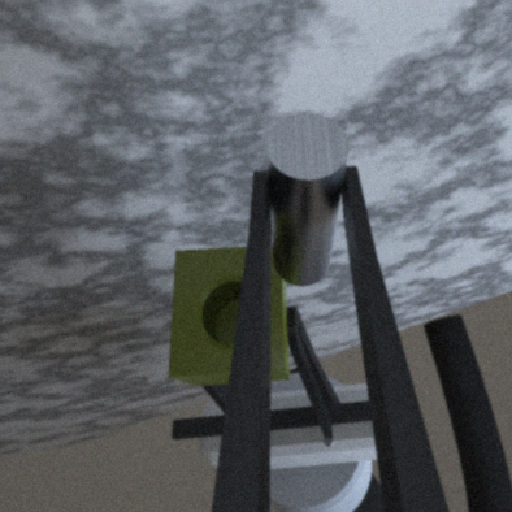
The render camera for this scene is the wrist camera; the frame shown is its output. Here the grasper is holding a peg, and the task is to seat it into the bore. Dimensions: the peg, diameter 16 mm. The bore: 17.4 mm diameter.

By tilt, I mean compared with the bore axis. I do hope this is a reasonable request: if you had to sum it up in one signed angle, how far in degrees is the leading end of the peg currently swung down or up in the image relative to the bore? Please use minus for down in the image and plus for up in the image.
-7°
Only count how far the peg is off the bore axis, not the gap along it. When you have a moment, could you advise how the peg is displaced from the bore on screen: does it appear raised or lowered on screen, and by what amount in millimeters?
Raised, 14 mm
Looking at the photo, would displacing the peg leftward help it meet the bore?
Yes
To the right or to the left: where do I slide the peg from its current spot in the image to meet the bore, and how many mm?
To the left, 19 mm
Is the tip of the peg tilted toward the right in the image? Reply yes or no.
no
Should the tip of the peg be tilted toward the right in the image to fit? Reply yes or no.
yes
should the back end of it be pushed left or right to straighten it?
left
